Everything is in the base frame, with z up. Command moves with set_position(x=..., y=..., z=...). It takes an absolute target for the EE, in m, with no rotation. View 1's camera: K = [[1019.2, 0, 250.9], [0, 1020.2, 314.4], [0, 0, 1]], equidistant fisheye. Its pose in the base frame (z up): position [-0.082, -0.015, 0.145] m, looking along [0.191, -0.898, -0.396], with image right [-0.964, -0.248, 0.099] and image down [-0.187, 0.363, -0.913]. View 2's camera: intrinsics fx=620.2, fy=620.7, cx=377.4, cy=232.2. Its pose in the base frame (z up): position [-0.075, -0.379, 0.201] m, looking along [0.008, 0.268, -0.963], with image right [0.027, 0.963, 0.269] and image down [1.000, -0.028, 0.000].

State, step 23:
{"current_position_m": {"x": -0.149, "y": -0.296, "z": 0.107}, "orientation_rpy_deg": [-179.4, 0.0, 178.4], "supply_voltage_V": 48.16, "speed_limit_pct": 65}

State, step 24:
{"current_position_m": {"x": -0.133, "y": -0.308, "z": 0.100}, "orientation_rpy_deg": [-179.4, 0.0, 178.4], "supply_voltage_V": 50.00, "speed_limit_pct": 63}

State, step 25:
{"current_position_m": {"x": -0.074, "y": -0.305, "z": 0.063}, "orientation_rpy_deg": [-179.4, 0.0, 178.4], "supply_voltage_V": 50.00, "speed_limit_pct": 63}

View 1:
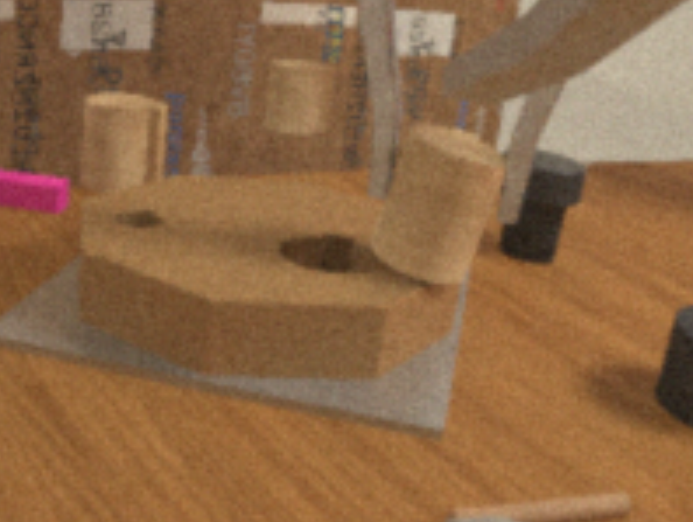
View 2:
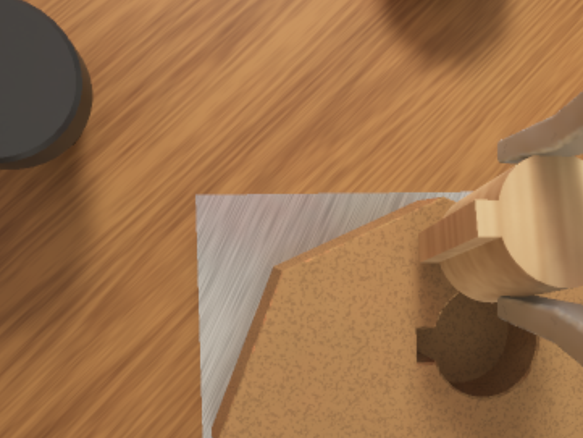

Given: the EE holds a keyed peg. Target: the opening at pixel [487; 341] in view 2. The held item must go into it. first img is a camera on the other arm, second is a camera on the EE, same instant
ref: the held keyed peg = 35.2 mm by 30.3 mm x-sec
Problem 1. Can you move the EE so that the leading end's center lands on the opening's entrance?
set_position(x=-0.048, y=-0.305, z=0.060)
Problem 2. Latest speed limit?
63%
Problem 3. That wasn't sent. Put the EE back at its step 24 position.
set_position(x=-0.133, y=-0.308, z=0.100)
